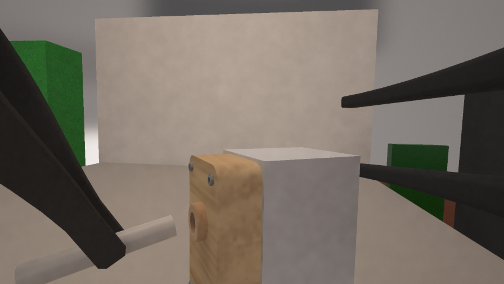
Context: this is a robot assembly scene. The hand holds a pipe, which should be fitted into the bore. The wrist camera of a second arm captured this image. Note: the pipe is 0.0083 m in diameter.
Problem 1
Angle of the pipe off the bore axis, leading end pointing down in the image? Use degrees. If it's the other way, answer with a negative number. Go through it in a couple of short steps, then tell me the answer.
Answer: Leading end at [173, 225]
30 mm back along its center line: [84, 255]
If it were straight, that would be at [83, 239]
The difference has a component of 16.8 px down in the image
At about 3.1 px/mm, that's 16.8 / 3.1 = 5.4 mm
Its back end leans asin(5.4 / 30) = 10° that way, so its leading end points up in the image
=> -10
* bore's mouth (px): [192, 222]
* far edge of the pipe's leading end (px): [171, 225]
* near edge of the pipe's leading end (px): [175, 225]
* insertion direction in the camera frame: [0.89, -0.02, 0.45]
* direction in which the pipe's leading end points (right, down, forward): [0.85, -0.19, 0.48]
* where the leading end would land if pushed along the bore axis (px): [192, 222]
